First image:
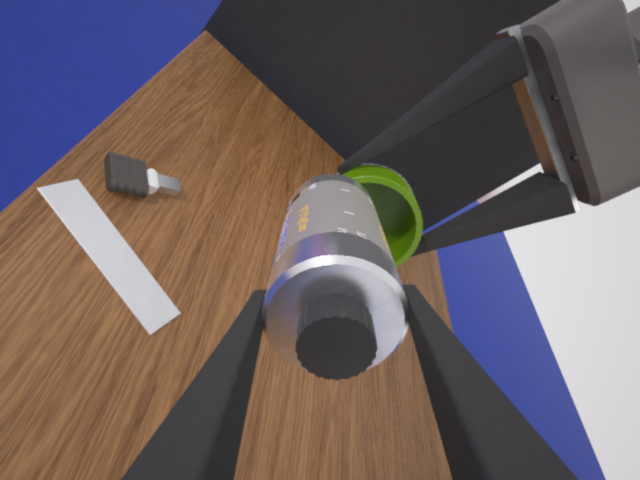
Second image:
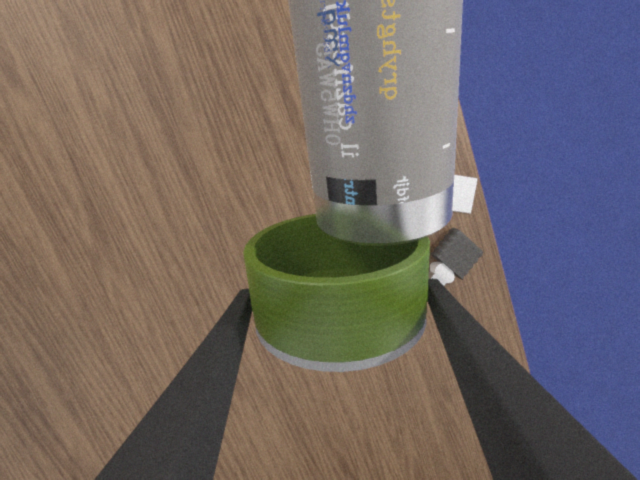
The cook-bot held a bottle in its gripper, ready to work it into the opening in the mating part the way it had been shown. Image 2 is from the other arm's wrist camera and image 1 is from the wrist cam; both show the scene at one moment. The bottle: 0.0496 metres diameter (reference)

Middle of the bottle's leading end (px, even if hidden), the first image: [330, 215]
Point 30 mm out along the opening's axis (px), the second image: [329, 151]
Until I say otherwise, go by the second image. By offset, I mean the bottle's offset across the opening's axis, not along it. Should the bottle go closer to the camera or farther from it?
Closer
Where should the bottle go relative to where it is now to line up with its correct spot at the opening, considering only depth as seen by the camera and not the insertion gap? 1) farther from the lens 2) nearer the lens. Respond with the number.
2
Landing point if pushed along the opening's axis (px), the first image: [331, 213]
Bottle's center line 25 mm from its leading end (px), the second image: [379, 151]
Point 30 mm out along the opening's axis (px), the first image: [368, 252]
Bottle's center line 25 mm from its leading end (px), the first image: [331, 232]
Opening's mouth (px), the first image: [367, 229]
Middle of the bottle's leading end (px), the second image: [382, 217]
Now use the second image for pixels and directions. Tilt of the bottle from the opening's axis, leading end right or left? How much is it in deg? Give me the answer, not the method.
2° right
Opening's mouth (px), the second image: [335, 239]
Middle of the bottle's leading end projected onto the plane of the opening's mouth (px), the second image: [382, 222]
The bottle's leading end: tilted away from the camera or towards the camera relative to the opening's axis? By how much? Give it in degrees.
4° away
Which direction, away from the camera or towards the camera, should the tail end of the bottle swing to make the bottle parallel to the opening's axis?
Away
